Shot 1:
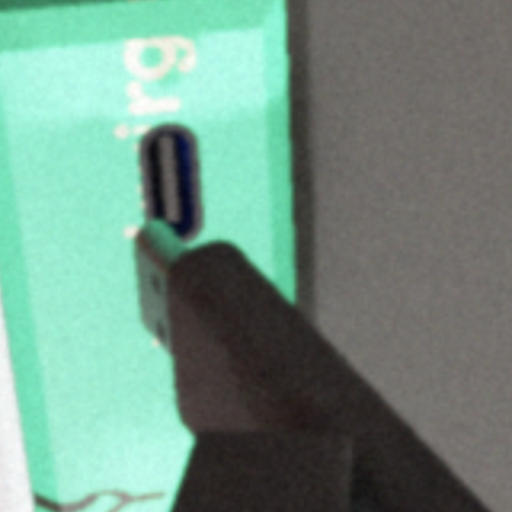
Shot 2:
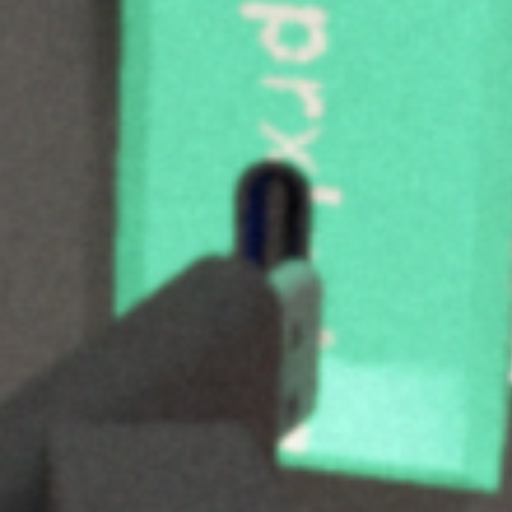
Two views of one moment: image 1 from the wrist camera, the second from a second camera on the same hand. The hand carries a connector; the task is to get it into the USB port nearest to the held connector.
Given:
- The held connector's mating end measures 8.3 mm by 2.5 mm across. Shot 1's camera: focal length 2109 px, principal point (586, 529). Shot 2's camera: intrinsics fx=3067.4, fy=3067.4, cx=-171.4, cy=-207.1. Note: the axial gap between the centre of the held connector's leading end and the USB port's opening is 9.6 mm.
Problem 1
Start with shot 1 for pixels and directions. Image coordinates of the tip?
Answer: (152, 274)

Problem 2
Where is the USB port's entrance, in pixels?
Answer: (171, 186)

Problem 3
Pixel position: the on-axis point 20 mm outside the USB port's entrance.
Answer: (226, 371)

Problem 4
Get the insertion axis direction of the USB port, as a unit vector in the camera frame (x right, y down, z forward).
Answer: [-0.30, -0.66, 0.69]

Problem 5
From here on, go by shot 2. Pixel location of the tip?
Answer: (300, 339)

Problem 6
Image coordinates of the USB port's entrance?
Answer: (271, 249)

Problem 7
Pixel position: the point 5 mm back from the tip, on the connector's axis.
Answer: (252, 378)

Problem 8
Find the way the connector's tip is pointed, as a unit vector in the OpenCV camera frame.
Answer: [0.56, -0.22, 0.80]

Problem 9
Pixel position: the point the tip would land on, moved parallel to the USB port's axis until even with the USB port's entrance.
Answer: (326, 258)

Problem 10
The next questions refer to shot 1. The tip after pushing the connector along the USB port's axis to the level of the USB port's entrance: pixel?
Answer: (129, 189)

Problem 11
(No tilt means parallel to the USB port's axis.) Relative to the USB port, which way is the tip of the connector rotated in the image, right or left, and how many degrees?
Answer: Left, 18 degrees

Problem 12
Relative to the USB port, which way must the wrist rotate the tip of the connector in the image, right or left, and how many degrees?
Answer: Right, 18 degrees

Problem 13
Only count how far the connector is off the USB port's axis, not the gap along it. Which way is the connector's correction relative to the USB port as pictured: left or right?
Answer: Right

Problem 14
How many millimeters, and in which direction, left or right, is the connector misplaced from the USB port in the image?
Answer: 2.7 mm, left

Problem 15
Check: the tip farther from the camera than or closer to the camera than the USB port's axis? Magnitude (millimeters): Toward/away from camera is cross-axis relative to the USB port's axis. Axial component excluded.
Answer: Closer, 0.6 mm

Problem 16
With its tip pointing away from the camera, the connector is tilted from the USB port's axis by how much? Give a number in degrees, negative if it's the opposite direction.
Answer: -3

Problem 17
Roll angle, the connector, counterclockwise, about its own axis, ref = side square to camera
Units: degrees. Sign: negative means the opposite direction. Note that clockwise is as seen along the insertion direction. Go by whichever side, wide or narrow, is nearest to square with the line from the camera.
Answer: -29
